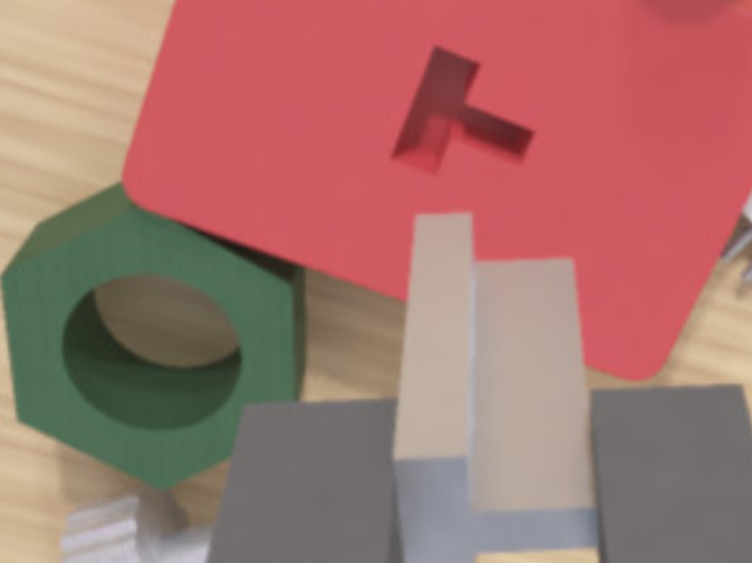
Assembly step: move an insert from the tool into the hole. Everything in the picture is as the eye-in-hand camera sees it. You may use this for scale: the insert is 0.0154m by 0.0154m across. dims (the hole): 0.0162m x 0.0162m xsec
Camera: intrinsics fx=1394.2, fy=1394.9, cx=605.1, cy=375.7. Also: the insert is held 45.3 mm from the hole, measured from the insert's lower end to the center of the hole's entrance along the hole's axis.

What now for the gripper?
Swing the insert's back end 2° right and 7° to the near side, pivoting on its tip. Roll it 25° clockwise, as seen from its back end. Shift the insert 2 mm left and 3 mm to the near side. Then push it straight in.
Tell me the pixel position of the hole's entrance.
(470, 126)
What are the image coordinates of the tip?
(497, 279)
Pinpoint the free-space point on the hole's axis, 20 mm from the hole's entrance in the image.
(473, 176)
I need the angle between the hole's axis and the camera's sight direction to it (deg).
17
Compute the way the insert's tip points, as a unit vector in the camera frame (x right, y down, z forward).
[-0.07, -0.56, 0.83]
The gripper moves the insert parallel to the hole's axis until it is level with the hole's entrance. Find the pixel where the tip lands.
(485, 144)
